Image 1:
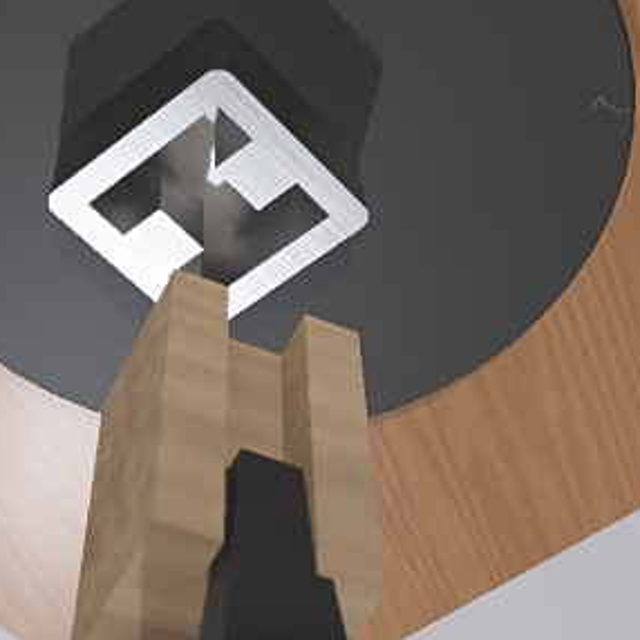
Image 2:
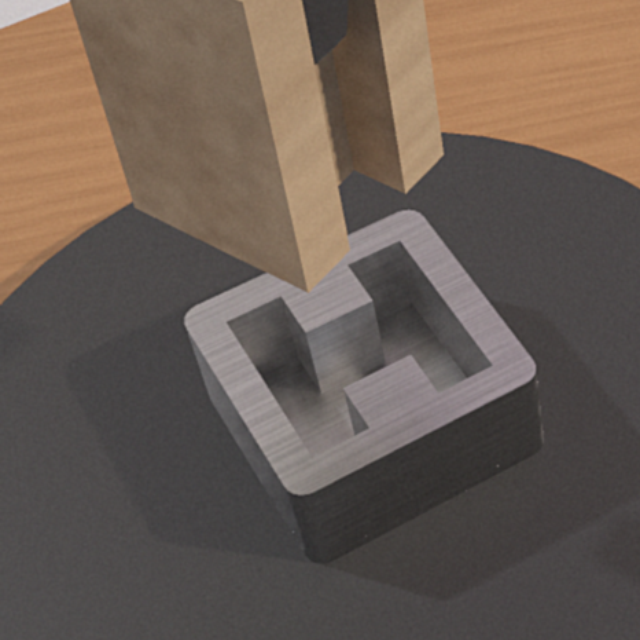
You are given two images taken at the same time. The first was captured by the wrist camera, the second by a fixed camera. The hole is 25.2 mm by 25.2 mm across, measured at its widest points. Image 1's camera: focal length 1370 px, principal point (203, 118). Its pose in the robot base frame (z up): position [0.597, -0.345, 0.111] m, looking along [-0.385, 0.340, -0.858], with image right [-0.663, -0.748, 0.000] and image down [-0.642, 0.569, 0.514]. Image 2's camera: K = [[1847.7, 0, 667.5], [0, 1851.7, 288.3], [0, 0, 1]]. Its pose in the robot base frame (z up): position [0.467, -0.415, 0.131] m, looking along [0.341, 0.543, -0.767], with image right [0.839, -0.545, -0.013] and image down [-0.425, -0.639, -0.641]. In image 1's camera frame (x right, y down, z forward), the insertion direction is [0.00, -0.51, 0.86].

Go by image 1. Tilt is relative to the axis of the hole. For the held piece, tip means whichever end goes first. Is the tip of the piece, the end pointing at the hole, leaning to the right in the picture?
Yes

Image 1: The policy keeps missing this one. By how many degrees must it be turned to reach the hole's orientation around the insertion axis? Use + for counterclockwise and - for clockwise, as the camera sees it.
-25.7°

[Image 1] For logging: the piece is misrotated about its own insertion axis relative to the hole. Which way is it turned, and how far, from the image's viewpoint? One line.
counterclockwise 25.7 degrees

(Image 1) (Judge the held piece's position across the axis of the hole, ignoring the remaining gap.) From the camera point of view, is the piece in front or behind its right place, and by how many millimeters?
Behind, 3 mm

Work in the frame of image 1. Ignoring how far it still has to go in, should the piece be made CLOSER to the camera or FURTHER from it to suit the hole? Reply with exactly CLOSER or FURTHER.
CLOSER

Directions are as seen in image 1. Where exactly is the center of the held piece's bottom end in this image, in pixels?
(227, 371)

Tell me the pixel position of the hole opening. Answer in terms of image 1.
(209, 209)

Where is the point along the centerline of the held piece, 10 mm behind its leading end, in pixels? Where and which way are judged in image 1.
(226, 426)

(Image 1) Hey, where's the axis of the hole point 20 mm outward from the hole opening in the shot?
(209, 295)

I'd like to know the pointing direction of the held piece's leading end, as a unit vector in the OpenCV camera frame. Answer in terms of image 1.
[0.03, -0.51, 0.86]

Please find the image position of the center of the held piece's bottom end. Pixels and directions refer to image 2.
(291, 180)

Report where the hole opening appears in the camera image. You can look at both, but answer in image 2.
(358, 343)

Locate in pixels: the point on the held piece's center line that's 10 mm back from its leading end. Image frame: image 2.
(276, 115)

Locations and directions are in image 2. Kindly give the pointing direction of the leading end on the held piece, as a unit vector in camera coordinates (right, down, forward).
[0.00, 0.66, 0.75]

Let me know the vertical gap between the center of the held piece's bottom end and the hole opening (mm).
32

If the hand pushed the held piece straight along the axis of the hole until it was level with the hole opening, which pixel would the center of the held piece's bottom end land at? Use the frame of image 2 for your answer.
(334, 354)

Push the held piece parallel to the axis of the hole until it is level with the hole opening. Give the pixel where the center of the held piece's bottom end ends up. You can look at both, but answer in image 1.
(224, 224)
